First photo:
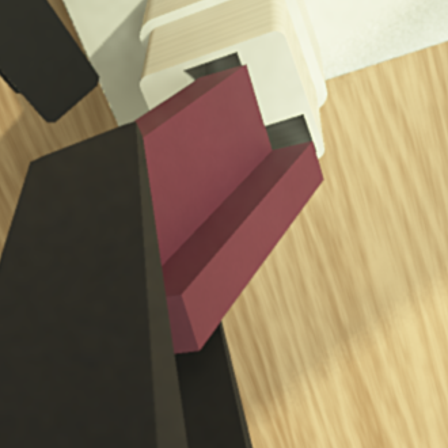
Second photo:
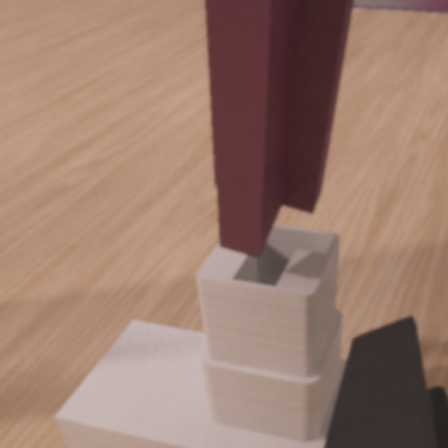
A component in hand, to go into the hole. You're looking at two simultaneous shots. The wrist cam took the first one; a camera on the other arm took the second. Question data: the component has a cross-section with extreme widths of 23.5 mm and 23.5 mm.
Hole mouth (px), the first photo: (231, 117)
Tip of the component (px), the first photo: (241, 132)
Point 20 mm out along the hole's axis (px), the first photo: (230, 168)
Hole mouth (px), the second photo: (270, 254)
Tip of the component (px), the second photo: (257, 214)
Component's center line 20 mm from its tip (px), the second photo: (259, 140)
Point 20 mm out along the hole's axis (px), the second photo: (267, 172)
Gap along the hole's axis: 10.7 mm
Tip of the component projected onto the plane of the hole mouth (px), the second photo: (259, 255)
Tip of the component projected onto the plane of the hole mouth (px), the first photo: (241, 106)
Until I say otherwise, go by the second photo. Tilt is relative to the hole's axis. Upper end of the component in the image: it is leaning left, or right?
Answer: right
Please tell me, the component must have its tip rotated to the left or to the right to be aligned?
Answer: To the right.
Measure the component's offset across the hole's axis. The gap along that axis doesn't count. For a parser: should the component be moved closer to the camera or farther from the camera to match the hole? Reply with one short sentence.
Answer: It should be moved farther from the camera.
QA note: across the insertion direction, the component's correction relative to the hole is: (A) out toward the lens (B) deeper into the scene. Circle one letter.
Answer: B
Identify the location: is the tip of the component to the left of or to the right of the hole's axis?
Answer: Left
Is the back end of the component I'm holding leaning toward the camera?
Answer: Yes.
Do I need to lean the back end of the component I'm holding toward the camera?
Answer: No.
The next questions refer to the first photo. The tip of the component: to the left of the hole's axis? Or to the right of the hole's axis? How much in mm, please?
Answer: 1.7 mm right
